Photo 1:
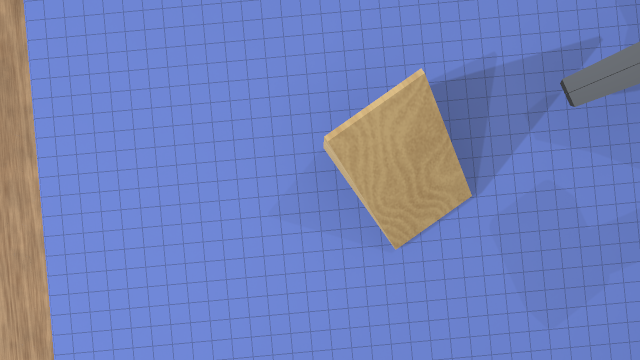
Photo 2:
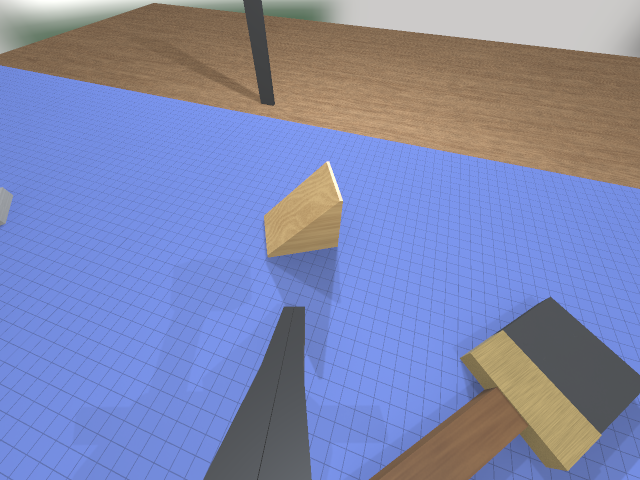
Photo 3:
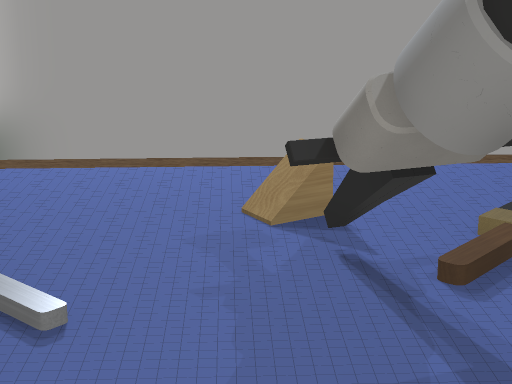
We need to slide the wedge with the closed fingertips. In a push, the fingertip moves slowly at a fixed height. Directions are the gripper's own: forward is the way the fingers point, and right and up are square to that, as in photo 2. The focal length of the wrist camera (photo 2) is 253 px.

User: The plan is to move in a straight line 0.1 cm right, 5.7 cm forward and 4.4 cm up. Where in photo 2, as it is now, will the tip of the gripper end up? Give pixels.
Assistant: (301, 219)

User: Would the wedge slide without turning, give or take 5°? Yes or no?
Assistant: No

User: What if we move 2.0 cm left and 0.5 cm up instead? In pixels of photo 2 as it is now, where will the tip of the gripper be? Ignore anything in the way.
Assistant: (259, 306)
